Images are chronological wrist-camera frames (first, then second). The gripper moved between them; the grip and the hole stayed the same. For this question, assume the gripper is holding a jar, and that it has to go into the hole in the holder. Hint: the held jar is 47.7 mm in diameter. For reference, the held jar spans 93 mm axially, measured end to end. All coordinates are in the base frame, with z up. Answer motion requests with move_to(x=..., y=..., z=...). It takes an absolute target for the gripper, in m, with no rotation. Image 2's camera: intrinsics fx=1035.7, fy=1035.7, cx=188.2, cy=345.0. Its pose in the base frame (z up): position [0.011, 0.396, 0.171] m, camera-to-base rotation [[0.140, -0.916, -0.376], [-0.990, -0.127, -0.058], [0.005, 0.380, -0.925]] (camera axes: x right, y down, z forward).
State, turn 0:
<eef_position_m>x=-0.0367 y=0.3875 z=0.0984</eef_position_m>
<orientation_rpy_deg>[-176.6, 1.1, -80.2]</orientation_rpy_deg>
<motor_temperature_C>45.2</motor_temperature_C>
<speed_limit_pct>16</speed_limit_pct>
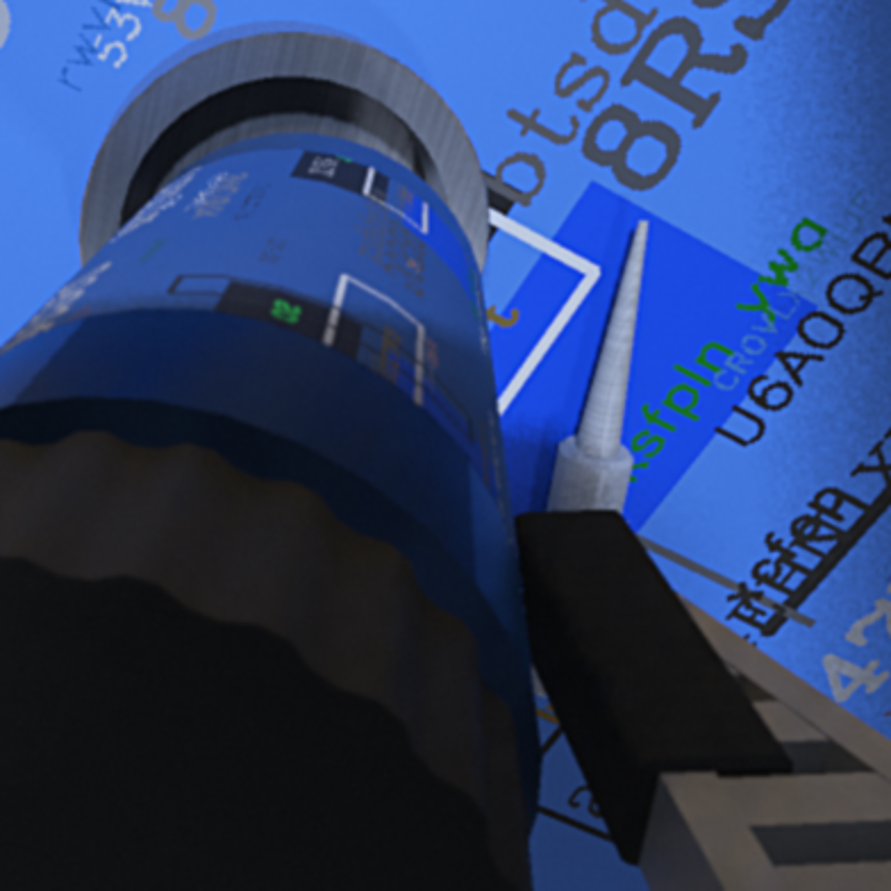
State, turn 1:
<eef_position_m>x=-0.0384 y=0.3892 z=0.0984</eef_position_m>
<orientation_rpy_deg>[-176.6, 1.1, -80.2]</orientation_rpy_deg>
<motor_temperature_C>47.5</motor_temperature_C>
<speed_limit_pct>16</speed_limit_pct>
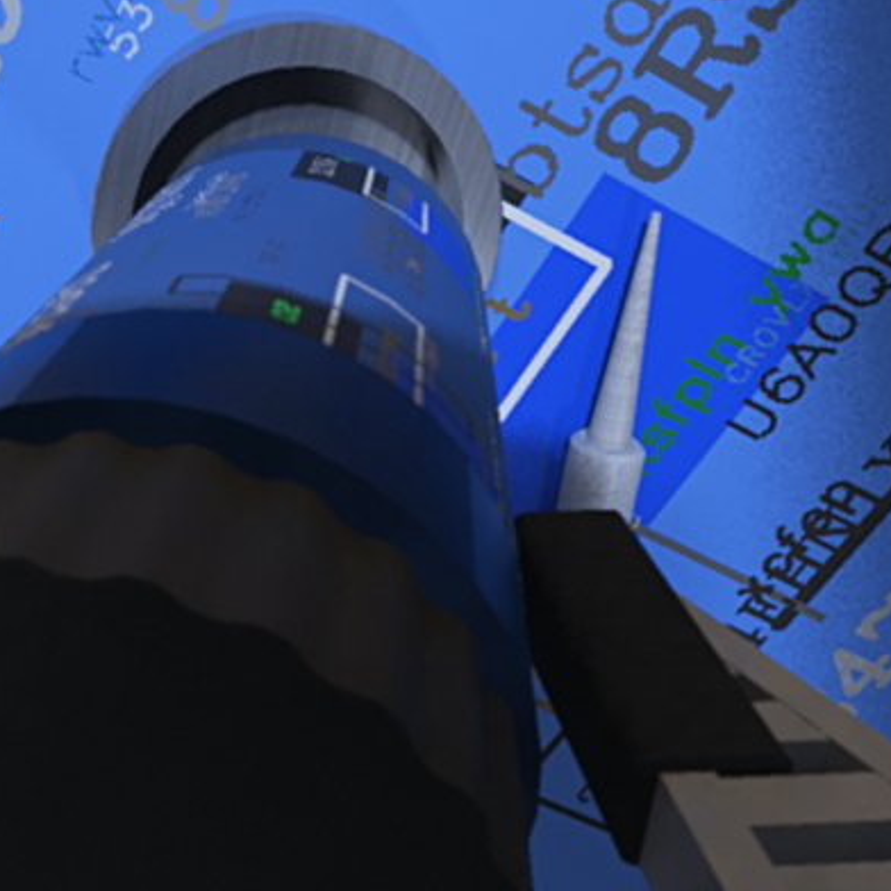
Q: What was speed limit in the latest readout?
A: 16%

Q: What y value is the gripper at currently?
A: 0.3892 m
